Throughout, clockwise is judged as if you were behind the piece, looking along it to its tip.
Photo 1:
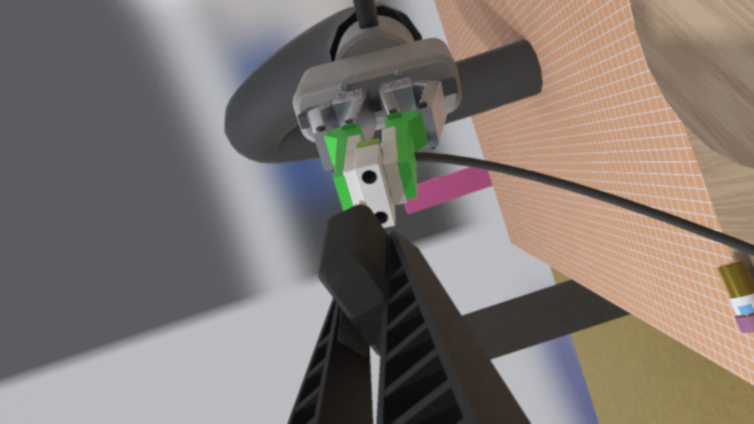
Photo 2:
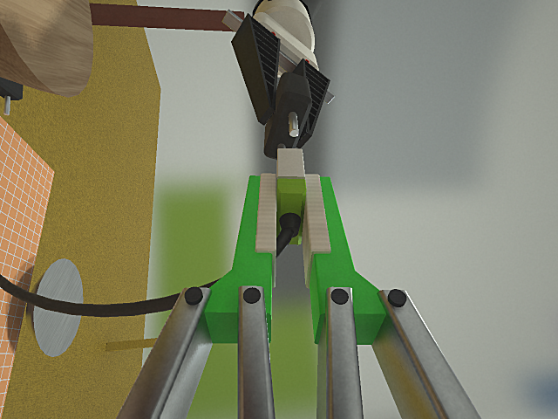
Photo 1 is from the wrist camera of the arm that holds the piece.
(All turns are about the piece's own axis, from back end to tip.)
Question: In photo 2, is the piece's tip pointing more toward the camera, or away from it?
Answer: toward

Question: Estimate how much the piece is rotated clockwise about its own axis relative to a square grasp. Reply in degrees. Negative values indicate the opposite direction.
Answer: 20
